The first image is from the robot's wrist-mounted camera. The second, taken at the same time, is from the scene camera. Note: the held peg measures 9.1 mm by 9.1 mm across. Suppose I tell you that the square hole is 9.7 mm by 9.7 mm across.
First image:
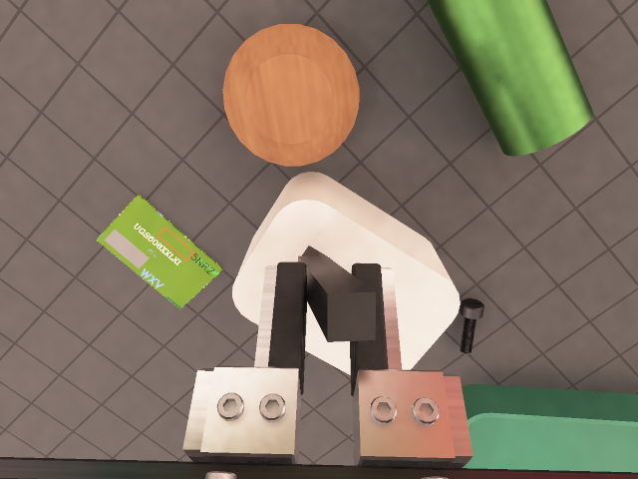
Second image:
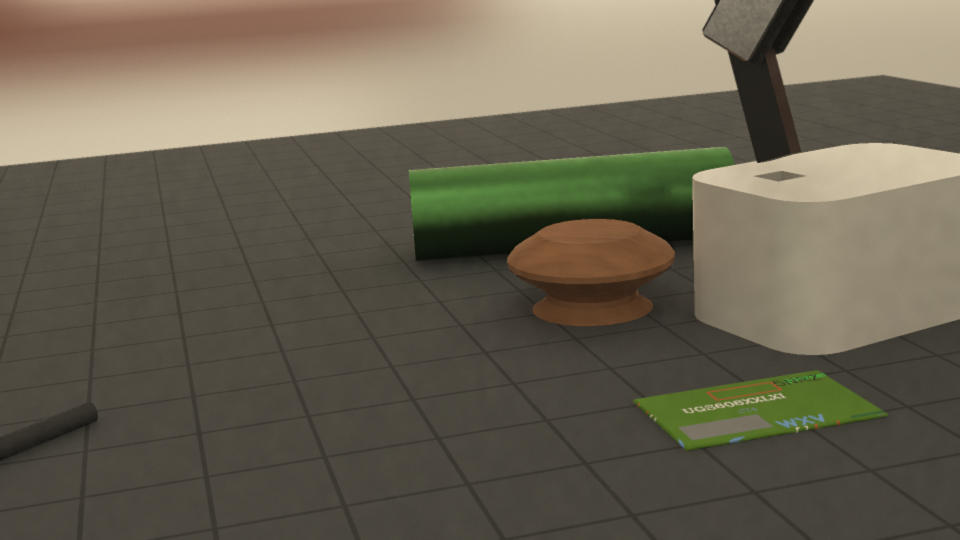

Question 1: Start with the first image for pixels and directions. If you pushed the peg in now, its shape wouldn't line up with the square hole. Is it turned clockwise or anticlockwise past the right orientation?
It's turned anticlockwise past it.

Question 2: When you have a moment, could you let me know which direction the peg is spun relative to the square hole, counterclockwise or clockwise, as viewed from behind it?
Counterclockwise

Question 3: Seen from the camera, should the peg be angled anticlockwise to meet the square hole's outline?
No

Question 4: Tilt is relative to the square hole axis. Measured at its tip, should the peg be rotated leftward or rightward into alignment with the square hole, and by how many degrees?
Rightward, 7°

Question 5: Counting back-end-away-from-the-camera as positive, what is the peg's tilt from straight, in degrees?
-18 degrees
